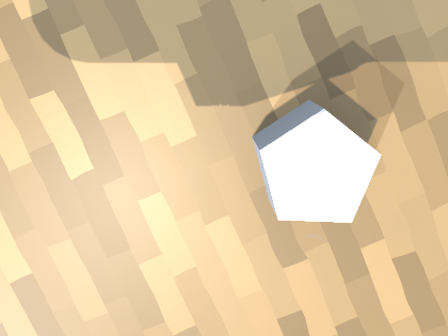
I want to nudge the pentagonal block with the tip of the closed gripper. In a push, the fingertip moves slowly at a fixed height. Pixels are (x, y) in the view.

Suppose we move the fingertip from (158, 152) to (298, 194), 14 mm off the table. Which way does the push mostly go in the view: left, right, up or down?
right

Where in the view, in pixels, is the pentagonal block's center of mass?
(311, 163)

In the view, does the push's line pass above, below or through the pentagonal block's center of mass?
Below it

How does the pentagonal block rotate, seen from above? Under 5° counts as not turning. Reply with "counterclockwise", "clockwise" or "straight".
counterclockwise
